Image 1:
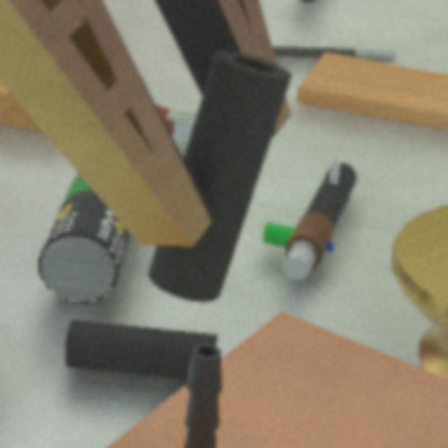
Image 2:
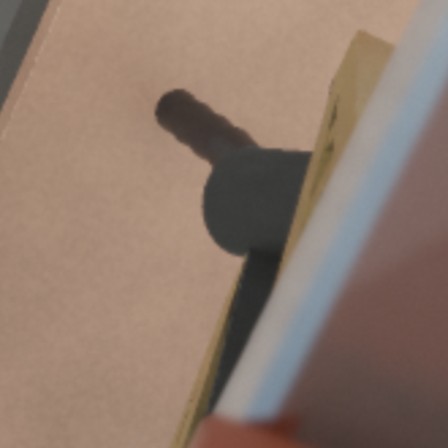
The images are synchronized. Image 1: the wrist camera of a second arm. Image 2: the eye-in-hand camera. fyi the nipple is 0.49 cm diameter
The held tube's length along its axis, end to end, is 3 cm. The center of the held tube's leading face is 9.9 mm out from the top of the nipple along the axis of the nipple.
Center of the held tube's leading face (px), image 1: [183, 285]
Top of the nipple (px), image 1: [207, 351]
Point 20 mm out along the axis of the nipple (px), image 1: [216, 218]
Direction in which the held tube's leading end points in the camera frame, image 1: [-0.29, 0.92, 0.28]
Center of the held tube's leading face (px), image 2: [248, 201]
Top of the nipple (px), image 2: [249, 165]
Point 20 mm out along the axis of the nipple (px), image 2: [327, 222]
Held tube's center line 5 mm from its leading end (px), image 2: [277, 205]
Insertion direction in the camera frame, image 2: [-0.40, -0.15, 0.90]
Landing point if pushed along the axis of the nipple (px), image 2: [214, 174]
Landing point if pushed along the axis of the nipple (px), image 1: [180, 350]
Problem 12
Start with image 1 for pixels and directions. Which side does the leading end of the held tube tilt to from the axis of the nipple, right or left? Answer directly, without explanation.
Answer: Left
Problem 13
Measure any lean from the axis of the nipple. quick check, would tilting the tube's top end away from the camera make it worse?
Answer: yes
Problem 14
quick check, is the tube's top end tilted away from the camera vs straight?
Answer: yes
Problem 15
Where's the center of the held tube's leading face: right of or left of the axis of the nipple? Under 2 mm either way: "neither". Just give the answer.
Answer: Left
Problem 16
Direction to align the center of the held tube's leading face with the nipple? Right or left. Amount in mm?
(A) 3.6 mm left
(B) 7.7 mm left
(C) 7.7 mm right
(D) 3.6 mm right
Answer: D
